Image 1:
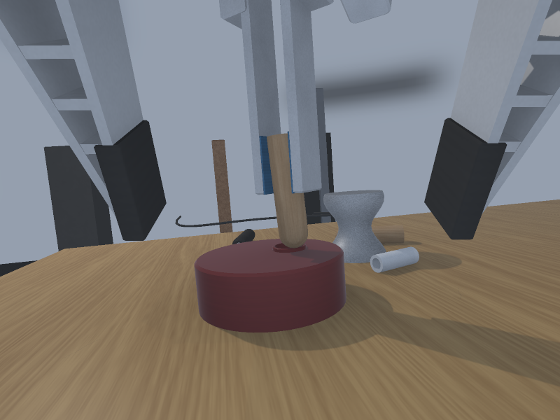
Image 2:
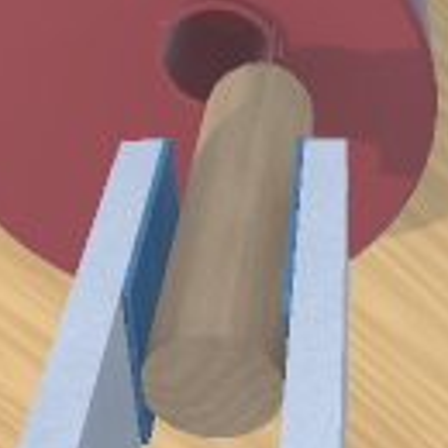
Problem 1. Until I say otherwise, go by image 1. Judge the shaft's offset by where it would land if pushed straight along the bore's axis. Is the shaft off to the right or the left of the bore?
It's off to the right.

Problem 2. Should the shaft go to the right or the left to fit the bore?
It should go to the left.

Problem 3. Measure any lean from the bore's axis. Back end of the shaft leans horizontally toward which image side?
Left

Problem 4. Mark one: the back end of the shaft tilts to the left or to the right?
left

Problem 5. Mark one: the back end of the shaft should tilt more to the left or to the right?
right

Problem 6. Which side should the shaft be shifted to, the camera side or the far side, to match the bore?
The far side, 7.3 mm.

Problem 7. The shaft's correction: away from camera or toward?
Away from the camera.

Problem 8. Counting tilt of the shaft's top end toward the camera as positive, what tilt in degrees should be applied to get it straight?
-2°

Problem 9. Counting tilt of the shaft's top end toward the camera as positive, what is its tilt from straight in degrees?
2°

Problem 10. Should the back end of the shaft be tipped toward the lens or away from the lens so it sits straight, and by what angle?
Away from the lens, 2°
